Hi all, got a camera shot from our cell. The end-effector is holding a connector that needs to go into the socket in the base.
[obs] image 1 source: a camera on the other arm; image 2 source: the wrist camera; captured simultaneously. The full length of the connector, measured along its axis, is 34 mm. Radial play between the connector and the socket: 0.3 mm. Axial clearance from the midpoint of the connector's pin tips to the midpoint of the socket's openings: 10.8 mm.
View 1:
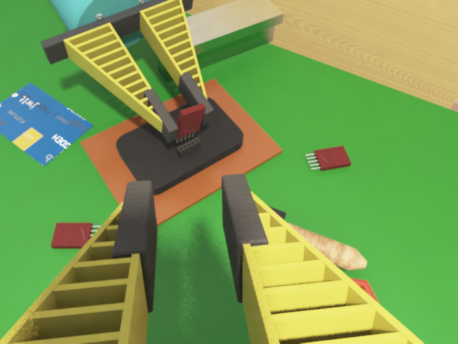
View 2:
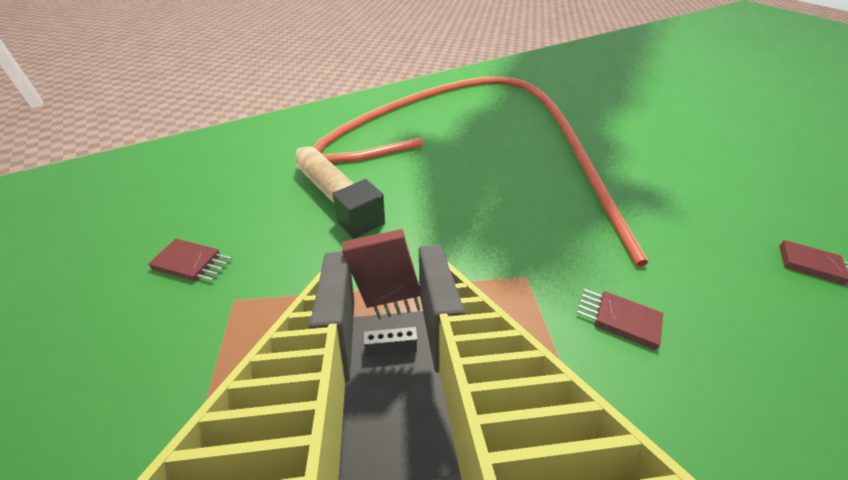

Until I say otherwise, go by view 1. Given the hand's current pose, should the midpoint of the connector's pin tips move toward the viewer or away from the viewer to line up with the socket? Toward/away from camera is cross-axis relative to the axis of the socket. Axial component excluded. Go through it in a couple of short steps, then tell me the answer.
View 1: tip at (184, 139), socket at (188, 144)
View 2: tip at (399, 313), socket at (390, 335)
Let g be the gap along the axis, d the offset away from view 1's camera, and s the offset to the right in view 1
s ≈ -2.5 mm
In view 1 it looks 4.1 mm out along the axis: 0.61 g + 0.79 d + 0.01 s = 4.1
In view 2 it looks 7.0 mm out along the axis: 0.52 g - 0.76 d + 0.39 s = 7.0
Solving: g = 10.8 mm, d = -3.1 mm
=> away

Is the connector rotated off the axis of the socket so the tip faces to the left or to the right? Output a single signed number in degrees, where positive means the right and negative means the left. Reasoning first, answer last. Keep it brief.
Tip at (184, 139)
30 mm back along its center line: (192, 112)
If it were straight, that would be at (181, 112)
The difference has a component of 10.4 px to the right
At about 1.45 px/mm, that's 10.4 / 1.45 = 7.2 mm
Its top leans asin(7.2 / 30) = 14° that way, so its tip points to the left
=> -14

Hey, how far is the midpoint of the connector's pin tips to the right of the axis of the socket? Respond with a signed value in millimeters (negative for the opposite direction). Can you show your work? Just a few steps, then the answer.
Tip at (184, 139), socket at (188, 144)
Gap along the axis ≈ 10.8 mm
Pushed straight in, it lands at (185, 147)
Its miss has a component of 3.3 px to the left
Scale that way ≈ 1.29 px/mm
Offset = 3.3 / 1.29 = 2.6 mm
=> -2.6
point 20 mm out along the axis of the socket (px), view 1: (187, 127)
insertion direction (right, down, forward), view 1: [-0.02, 0.55, 0.83]
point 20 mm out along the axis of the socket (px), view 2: (388, 302)
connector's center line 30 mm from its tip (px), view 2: (376, 249)
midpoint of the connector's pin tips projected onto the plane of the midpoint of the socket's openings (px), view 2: (400, 330)
